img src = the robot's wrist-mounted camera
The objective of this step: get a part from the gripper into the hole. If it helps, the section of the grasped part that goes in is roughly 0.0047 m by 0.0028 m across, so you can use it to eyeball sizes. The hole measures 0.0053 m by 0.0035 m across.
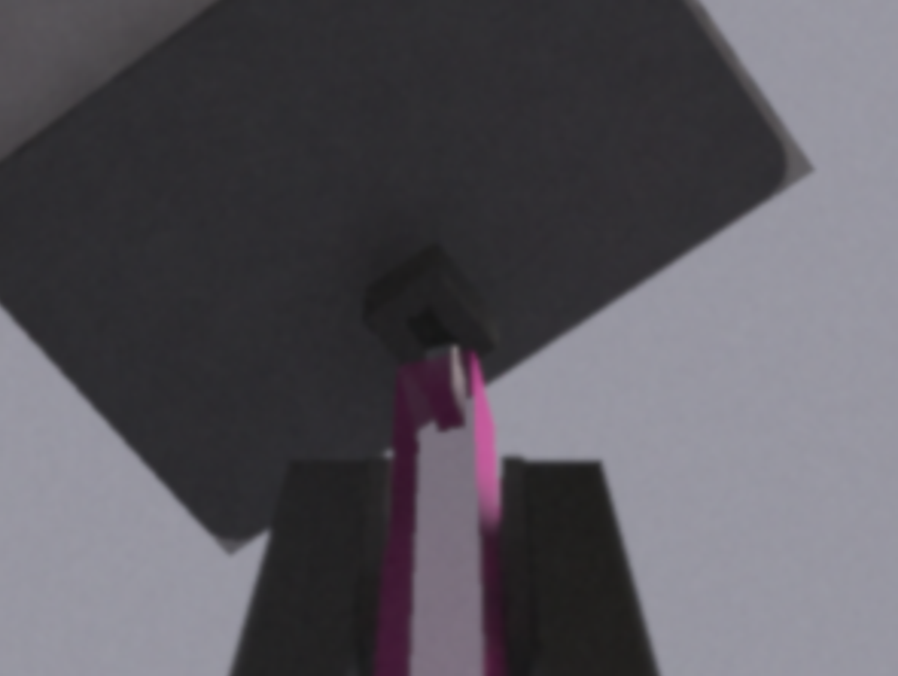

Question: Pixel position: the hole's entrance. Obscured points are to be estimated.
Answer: (431, 333)

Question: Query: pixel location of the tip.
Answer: (446, 366)

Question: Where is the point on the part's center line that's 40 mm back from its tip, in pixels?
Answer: (444, 593)

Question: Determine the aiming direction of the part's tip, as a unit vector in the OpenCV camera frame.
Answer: [-0.02, -0.34, 0.94]

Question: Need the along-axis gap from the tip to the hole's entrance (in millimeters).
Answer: 10.8 mm

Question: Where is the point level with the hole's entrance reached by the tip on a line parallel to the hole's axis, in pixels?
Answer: (445, 323)

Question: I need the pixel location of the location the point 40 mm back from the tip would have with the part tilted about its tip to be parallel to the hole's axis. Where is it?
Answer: (449, 591)

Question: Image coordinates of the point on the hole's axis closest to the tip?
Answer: (430, 377)

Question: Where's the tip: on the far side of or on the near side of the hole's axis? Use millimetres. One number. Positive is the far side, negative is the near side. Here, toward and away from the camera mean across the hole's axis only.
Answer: -1.2

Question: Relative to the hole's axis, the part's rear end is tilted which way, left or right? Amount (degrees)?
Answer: 0°

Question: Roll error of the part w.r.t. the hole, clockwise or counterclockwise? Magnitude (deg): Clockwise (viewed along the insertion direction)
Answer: clockwise, 21°

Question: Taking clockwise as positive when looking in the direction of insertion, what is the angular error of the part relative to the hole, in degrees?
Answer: 21°

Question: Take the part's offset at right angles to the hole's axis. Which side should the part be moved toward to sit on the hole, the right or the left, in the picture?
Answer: left

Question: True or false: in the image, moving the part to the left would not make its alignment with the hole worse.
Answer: True

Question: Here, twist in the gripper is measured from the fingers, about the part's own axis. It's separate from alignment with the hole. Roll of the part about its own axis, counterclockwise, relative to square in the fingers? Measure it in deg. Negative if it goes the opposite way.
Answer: +15

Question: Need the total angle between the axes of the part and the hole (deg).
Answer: 1°
